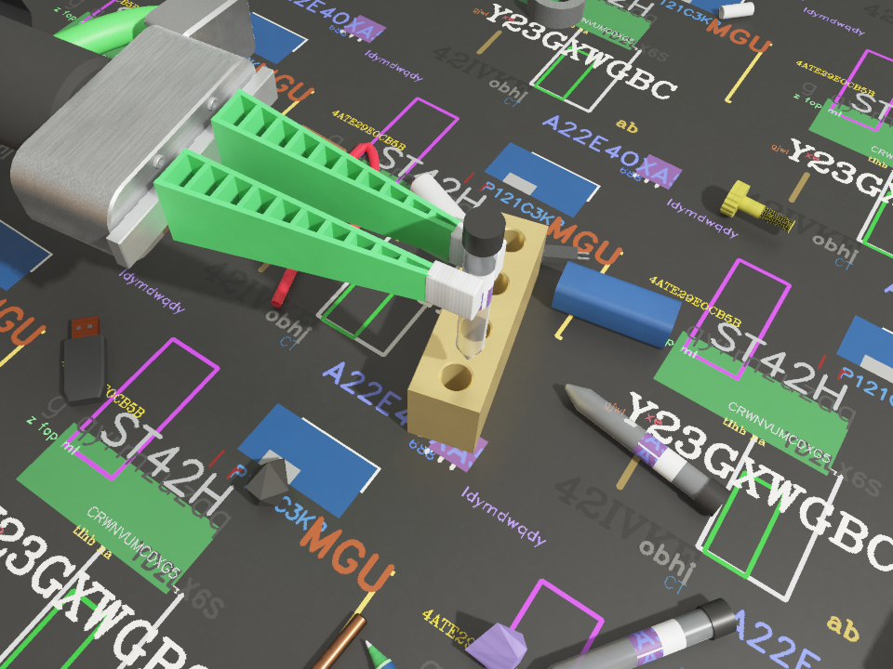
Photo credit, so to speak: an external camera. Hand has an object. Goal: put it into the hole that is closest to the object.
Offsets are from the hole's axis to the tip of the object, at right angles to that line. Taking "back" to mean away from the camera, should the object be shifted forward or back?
forward
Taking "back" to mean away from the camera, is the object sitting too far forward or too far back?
too far back
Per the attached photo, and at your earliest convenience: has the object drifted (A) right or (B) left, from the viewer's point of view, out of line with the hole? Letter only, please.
A
